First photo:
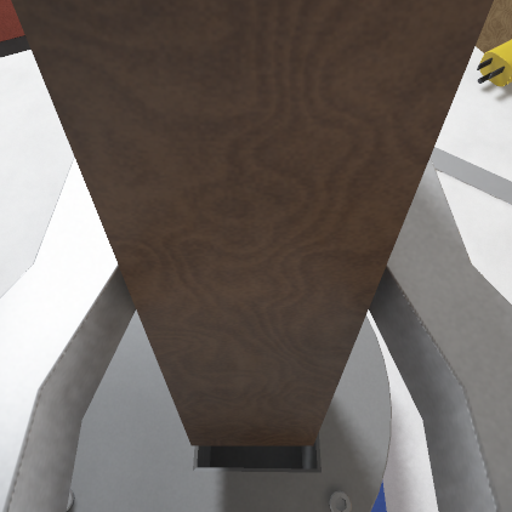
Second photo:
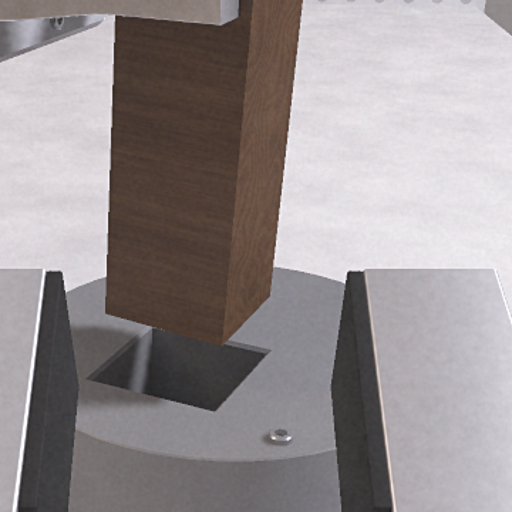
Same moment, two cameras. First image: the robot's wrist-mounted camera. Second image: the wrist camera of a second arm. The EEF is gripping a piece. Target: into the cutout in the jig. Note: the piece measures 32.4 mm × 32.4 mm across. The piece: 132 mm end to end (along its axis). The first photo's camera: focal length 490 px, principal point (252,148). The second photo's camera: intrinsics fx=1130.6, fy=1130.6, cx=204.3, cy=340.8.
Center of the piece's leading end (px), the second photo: (189,304)
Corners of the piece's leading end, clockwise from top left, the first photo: (200,325), (304,325), (313,445), (191,445)
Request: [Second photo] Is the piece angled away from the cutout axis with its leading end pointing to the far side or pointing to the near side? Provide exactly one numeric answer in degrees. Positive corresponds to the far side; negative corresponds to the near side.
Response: 1
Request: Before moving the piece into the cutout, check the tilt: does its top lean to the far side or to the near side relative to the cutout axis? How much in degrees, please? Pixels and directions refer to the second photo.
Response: 1 degree to the near side
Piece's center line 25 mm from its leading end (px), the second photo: (196,215)
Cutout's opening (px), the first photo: (257,400)
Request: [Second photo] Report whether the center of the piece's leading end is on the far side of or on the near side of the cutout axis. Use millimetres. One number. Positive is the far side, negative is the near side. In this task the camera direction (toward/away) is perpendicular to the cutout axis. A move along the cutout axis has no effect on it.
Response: 1
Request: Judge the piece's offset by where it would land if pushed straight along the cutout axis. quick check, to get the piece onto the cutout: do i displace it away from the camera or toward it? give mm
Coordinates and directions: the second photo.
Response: toward the camera, 1 mm
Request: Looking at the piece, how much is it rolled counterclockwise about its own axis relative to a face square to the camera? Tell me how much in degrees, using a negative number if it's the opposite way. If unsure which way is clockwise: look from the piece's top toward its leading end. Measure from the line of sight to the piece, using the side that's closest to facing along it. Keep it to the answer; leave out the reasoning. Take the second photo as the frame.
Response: -23
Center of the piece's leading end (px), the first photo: (252,381)
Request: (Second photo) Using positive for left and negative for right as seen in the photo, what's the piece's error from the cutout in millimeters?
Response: -2 mm
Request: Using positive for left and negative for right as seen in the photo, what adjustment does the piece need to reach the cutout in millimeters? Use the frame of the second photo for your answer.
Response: +2 mm
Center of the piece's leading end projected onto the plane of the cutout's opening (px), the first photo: (252,395)
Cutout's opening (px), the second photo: (180,364)
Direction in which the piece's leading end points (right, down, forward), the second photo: [-0.07, 0.88, 0.48]
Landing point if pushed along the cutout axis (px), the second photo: (188,362)
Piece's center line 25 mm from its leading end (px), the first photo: (252,348)
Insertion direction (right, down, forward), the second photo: [-0.02, 0.89, 0.46]
